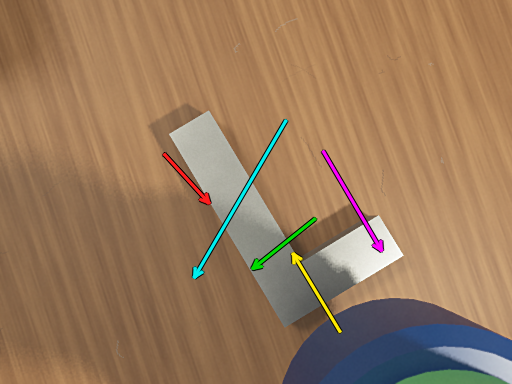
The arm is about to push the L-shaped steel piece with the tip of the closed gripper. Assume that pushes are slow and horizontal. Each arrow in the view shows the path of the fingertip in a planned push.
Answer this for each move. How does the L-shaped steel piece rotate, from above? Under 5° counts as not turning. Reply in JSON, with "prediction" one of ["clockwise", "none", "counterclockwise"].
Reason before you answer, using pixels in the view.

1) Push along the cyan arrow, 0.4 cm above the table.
Center of mass: (276, 229)
Path: (285, 120) to (194, 277)
Looking along the push, its line passes 2.5 cm right of the center of mass.
Pushing on the right turns it counterclockwise.
Answer: {"prediction": "counterclockwise"}
